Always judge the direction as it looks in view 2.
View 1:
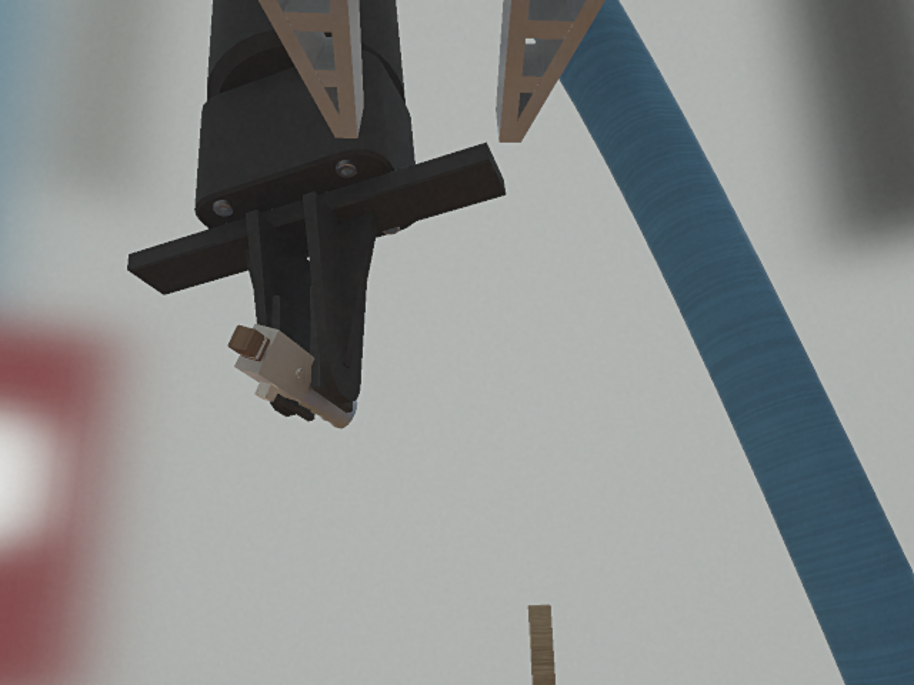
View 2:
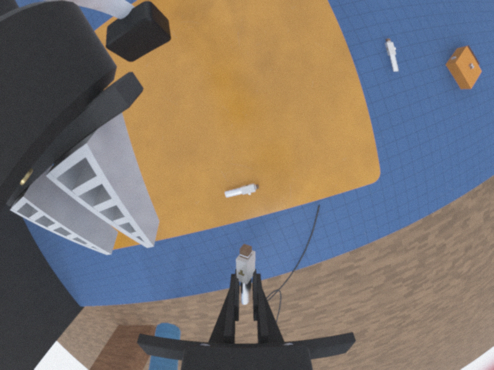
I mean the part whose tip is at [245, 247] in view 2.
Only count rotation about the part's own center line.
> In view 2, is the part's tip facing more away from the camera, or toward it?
Toward
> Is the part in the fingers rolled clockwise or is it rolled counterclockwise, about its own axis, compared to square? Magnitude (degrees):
Clockwise, 28°
